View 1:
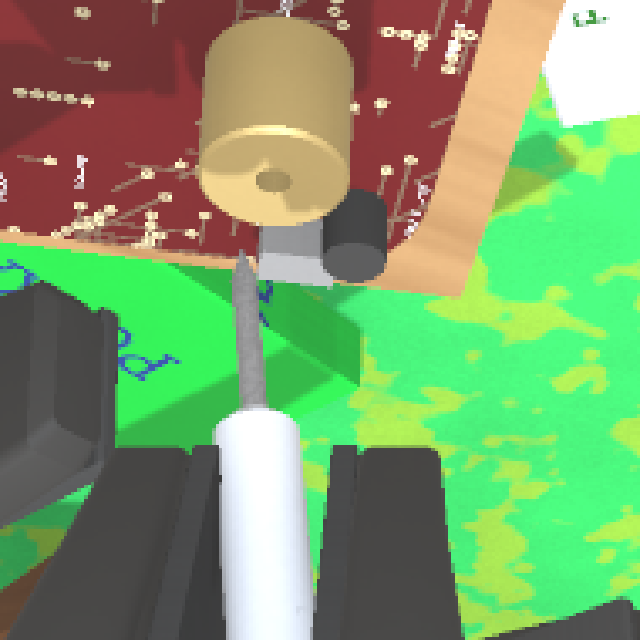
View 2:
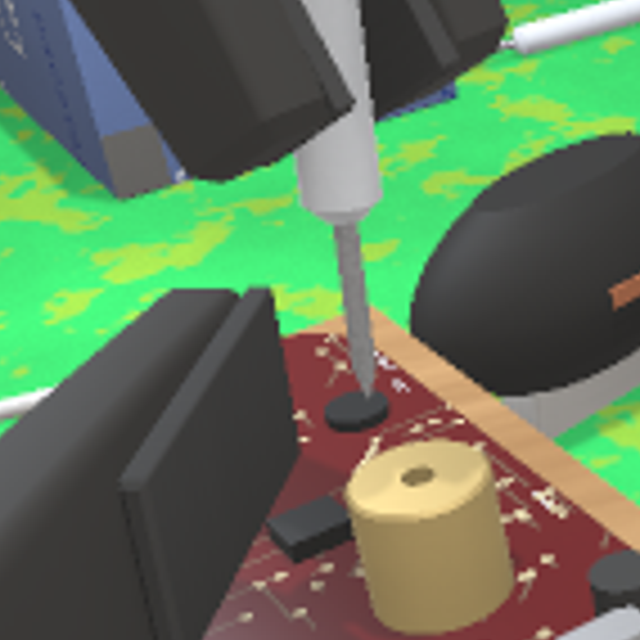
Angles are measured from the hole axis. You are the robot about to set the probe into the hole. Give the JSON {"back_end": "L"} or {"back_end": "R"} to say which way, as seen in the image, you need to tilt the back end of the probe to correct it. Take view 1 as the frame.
{"back_end": "L"}
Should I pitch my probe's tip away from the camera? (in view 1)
No.
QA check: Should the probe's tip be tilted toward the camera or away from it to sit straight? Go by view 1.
The tip should be tilted 2° toward the camera.
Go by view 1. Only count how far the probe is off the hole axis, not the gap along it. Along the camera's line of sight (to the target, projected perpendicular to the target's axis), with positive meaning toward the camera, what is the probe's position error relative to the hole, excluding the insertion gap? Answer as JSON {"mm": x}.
{"mm": 1.3}
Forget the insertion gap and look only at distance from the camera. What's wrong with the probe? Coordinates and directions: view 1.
Too close to the camera.
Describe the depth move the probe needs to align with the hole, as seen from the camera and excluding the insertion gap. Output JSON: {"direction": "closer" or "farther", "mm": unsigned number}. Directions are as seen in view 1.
{"direction": "farther", "mm": 1.3}
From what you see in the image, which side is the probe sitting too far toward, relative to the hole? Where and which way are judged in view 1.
The left
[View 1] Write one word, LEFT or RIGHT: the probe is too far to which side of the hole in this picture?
LEFT
